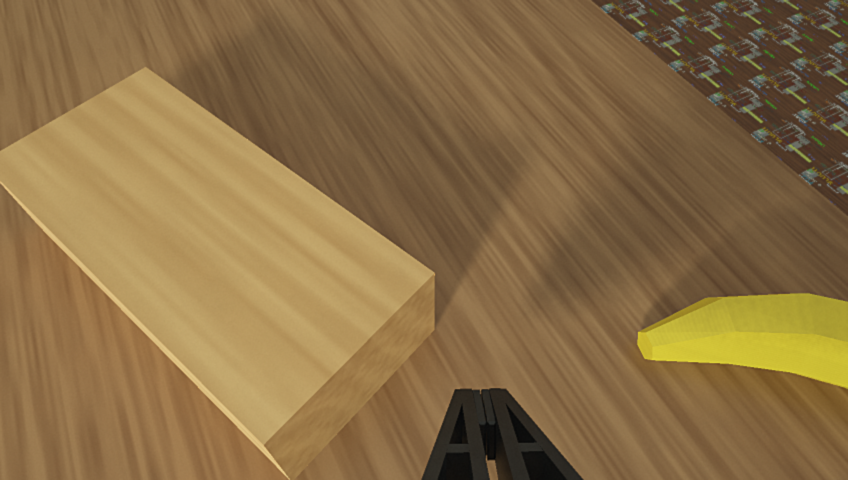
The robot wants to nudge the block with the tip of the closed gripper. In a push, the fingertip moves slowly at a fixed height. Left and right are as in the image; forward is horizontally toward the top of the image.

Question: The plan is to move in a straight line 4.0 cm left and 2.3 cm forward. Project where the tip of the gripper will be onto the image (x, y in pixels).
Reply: (322, 319)

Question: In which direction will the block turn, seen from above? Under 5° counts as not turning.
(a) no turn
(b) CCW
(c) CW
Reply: a
